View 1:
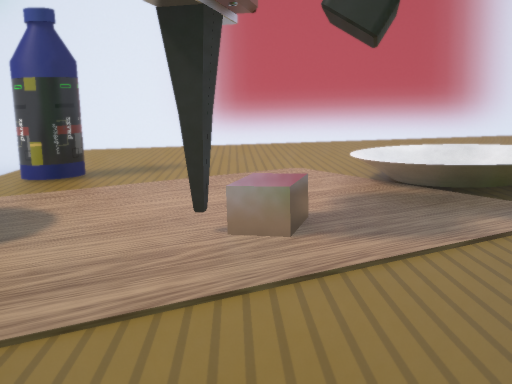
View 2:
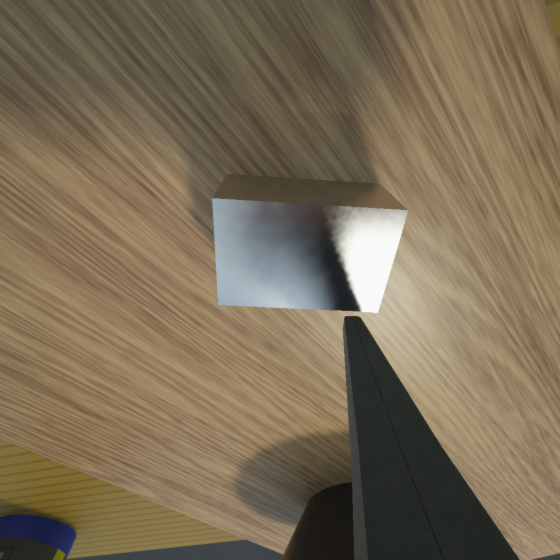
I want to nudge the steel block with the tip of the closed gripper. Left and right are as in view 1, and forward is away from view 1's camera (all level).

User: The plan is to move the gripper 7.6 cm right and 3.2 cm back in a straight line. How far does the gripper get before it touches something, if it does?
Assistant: About 1.3 cm
